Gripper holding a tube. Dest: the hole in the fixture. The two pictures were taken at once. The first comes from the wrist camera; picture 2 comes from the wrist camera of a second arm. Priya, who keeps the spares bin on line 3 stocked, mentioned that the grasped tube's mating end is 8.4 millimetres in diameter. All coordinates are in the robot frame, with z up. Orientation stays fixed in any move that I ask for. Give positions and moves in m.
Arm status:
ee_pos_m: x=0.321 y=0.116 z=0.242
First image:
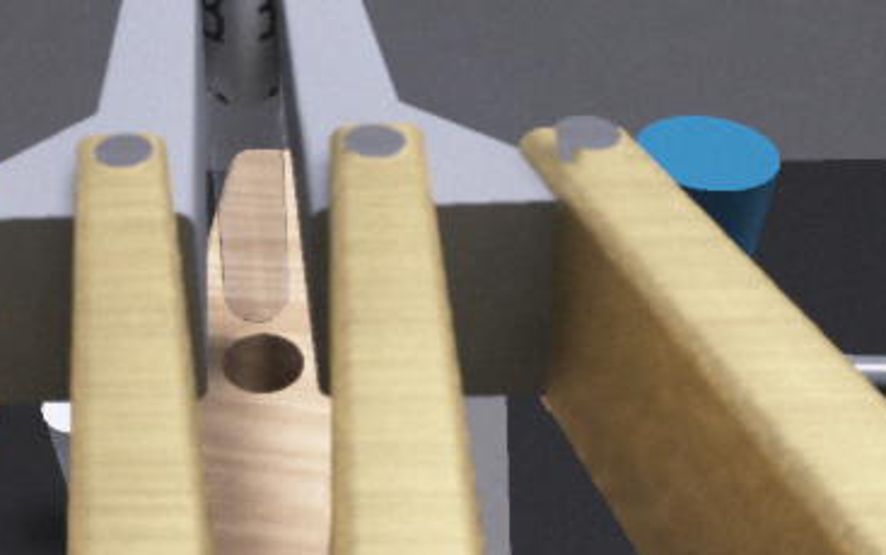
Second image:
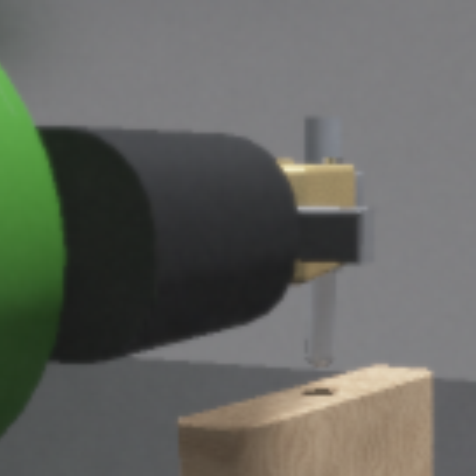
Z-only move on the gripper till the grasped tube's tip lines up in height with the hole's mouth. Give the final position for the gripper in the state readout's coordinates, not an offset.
x=0.321 y=0.116 z=0.235
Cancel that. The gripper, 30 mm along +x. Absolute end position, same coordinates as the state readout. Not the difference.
x=0.351 y=0.116 z=0.242
